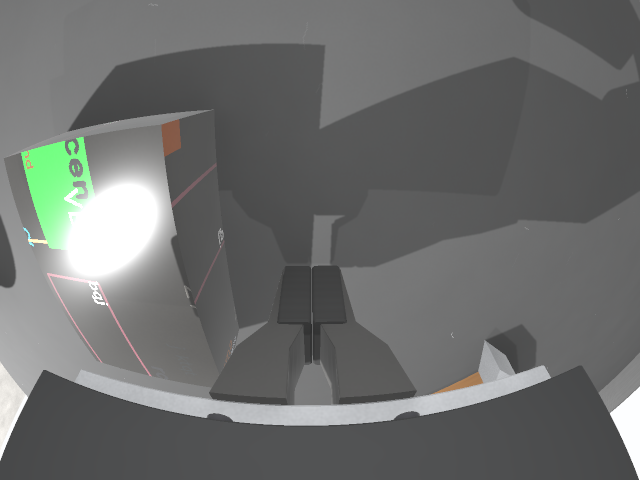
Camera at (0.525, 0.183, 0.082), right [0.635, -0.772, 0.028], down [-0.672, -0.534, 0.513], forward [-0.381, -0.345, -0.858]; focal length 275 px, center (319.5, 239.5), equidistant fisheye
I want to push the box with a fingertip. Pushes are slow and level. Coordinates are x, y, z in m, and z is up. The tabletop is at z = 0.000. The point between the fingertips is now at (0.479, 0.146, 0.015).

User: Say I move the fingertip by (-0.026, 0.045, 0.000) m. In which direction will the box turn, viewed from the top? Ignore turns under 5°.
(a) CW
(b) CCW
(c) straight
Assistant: c

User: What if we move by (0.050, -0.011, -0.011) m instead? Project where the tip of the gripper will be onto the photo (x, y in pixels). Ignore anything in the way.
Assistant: (435, 186)
